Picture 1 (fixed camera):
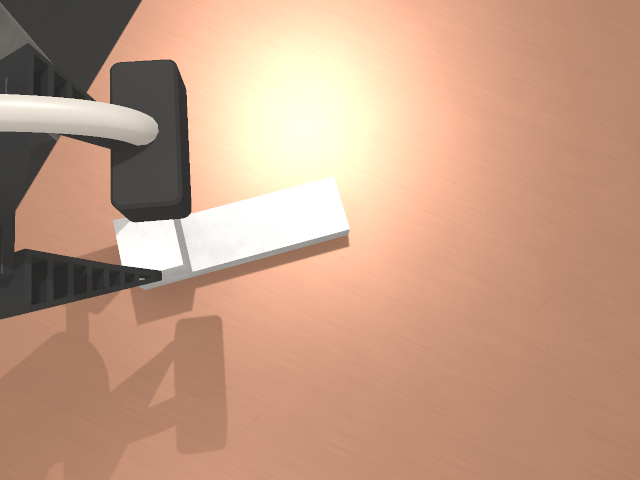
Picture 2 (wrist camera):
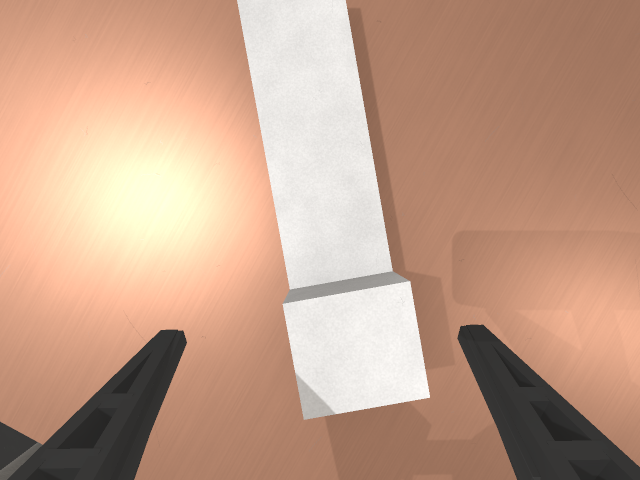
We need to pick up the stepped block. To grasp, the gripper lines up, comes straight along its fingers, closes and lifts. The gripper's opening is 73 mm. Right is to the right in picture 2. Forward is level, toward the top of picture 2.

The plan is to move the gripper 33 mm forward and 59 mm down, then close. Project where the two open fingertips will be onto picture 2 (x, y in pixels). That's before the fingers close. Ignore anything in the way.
[236, 218] and [405, 215]

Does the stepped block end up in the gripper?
Yes

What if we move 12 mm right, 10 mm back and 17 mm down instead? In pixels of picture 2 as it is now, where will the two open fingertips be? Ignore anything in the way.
[244, 350] and [474, 346]

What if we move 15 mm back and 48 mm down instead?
[231, 336] and [411, 333]
